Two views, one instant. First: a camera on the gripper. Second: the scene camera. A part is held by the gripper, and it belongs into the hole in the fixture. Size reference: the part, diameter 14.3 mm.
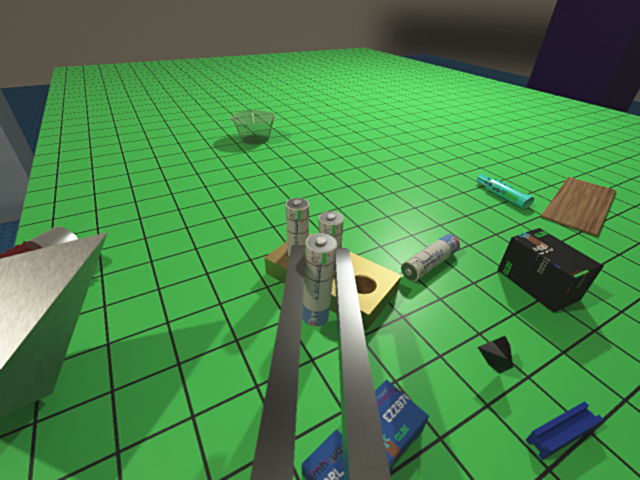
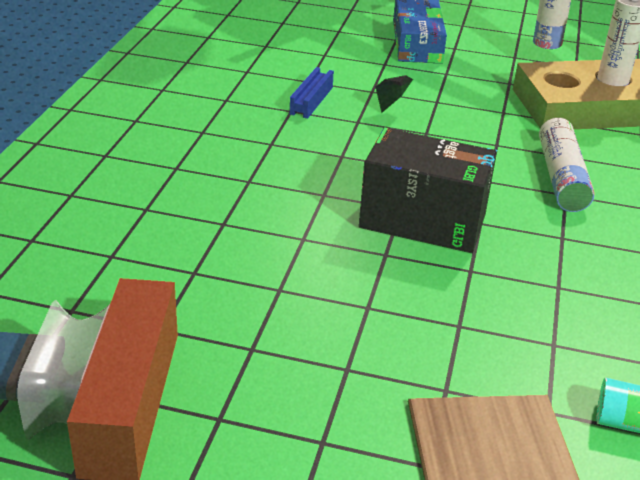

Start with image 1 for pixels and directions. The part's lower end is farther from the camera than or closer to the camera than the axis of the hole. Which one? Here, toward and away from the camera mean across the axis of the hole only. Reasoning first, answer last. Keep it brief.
Image 1: lower end at [315, 316], hole at [362, 284]
Image 2: lower end at [547, 43], hole at [562, 79]
Let g be the gap along the axis, d the offset away from image 1's camera, and s the offset to the right in image 1
s ≈ -25.1 mm
In image 1 it looks -20.8 mm out along the axis: 0.73 g + 0.68 d + 0.06 s = -20.8
In image 2 it looks 15.8 mm out along the axis: 0.91 g - 0.23 d - 0.35 s = 15.8
Solving: g = 0.4 mm, d = -28.8 mm
So: Closer

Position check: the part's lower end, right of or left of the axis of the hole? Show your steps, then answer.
Lower end at [315, 316], hole at [362, 284]
Gap along the axis ≈ 0.4 mm
Pushed straight in, it lands at [315, 316]
Its miss has a component of 44.4 px left
Scale that way ≈ 1.77 px/mm
Offset = 44.4 / 1.77 = 25.1 mm
So: Left

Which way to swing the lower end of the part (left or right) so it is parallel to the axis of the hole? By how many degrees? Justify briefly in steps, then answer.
Lower end at [315, 316]
50 mm back along its center line: [321, 242]
If it were straight, that would be at [317, 242]
The difference has a component of 4.3 px right
At about 2.22 px/mm, that's 4.3 / 2.22 = 1.9 mm
Its back end leans asin(1.9 / 50) = 2° that way, so its lower end points left
So: Right, 2 degrees
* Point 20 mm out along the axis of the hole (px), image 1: [366, 258]
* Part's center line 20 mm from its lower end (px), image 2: [554, 4]
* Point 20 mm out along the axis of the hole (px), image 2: [571, 38]
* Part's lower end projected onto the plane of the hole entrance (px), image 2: [547, 43]

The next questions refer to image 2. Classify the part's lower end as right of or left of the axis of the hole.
Left

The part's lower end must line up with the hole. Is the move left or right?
Right

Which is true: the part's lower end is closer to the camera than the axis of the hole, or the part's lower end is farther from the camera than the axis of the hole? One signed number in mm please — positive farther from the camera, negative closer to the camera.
+36.8

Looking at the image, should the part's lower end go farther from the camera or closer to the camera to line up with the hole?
Closer
